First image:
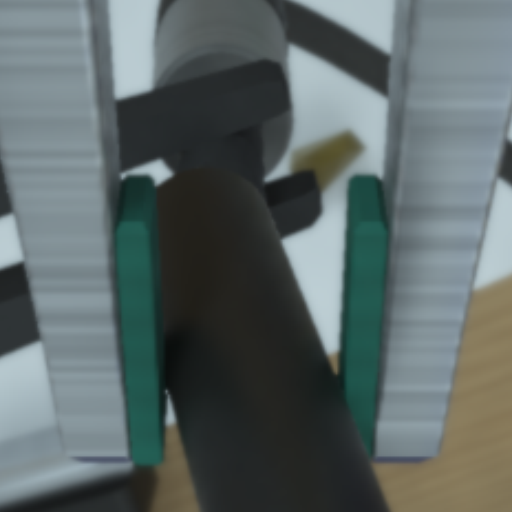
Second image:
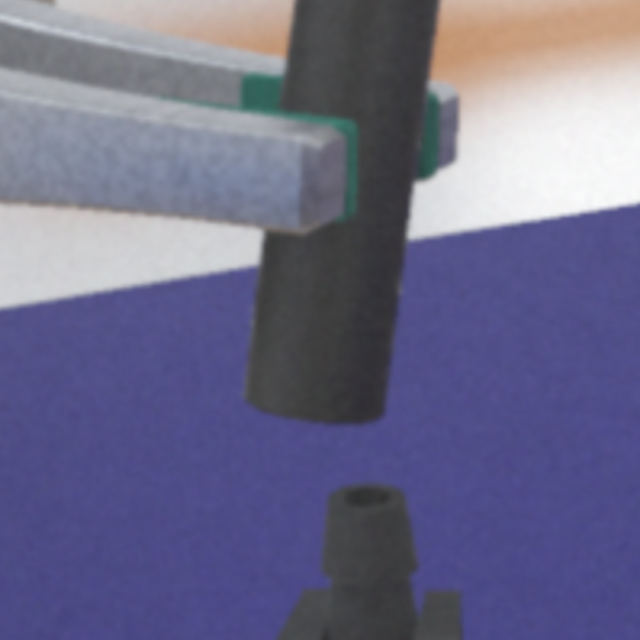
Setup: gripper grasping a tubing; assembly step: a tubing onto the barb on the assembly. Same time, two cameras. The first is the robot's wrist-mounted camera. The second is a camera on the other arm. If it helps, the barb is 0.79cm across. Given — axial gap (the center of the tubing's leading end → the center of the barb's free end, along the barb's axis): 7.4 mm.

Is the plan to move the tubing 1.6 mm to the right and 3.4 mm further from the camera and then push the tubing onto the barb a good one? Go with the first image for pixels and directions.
No. Swing the tubing's back end 10° to the left and 5° nearer to the camera, pivoting on its leading end. Then make that move, and guide it straight on.

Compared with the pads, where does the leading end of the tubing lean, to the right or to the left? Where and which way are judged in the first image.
left

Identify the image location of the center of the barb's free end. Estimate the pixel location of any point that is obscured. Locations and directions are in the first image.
(221, 235)

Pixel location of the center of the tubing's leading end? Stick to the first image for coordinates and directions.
(200, 235)

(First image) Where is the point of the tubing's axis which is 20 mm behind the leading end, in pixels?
(251, 387)

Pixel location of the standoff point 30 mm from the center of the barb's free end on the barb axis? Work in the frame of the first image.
(221, 432)

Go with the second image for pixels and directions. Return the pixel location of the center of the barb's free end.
(366, 497)

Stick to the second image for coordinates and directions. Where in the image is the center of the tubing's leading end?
(314, 408)

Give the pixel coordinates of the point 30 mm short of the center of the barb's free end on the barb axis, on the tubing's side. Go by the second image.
(352, 114)

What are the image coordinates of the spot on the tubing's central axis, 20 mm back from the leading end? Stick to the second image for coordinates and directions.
(346, 148)

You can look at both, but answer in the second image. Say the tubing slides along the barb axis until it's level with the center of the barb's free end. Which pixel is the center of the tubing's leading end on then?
(318, 498)

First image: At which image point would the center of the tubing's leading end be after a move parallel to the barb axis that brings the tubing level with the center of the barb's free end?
(201, 195)

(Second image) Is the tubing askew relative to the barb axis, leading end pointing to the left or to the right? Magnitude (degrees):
9° left
